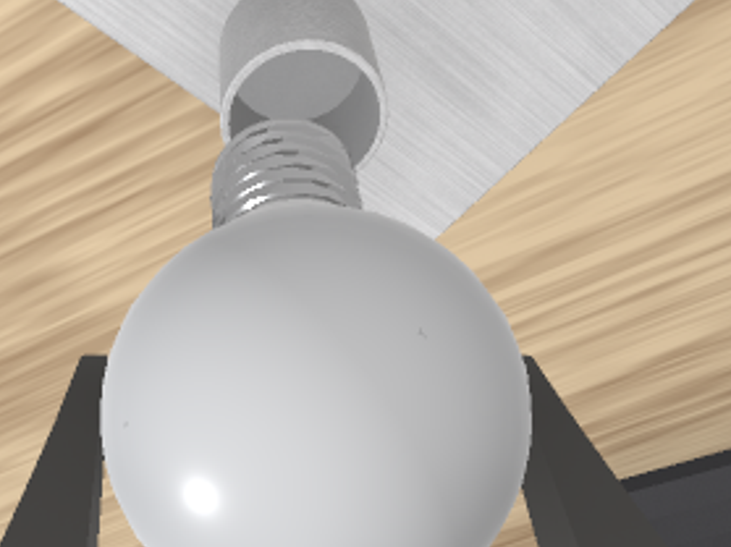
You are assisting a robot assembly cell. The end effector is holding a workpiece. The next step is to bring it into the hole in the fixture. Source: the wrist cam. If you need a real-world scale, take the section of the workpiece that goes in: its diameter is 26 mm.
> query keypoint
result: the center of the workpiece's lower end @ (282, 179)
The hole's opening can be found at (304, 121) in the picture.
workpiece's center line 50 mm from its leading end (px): (305, 370)
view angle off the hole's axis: 28 degrees
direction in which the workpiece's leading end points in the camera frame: [0.00, -0.68, 0.73]
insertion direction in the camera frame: [0.01, -0.66, 0.75]
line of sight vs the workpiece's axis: 33 degrees
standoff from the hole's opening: 0.0100 m
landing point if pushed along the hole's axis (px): (279, 150)
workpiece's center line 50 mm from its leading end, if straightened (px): (300, 362)
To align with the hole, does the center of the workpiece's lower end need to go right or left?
right
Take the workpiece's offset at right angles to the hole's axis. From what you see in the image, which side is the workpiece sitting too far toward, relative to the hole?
The left
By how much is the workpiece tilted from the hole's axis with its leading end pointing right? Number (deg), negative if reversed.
-1
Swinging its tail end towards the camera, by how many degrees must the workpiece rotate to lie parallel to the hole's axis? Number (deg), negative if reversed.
2
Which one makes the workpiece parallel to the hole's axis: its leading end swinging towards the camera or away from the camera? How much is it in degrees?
away, 2 degrees
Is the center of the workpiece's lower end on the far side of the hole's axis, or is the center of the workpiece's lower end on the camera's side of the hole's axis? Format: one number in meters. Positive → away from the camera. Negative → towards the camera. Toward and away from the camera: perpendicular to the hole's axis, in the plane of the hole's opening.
0.0052
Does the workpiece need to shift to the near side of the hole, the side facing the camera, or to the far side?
near
